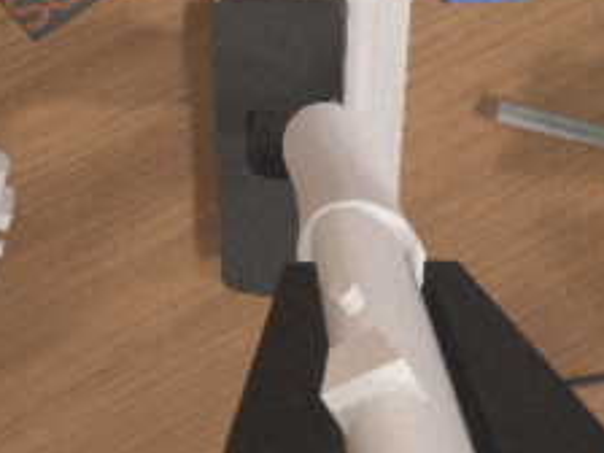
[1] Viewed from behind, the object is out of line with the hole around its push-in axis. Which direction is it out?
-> Counterclockwise
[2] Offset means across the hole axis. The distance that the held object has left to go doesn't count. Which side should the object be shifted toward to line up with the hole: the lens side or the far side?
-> the far side
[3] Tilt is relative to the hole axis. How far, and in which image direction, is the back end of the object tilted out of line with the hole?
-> 13° to the right
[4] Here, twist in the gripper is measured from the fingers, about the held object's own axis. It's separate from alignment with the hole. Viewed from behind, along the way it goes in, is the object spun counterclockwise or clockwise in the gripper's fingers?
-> counterclockwise
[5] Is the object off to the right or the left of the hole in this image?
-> The right
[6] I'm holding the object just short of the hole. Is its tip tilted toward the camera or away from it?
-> Away from the camera.
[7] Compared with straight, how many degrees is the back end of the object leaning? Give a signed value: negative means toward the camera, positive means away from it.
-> -8°
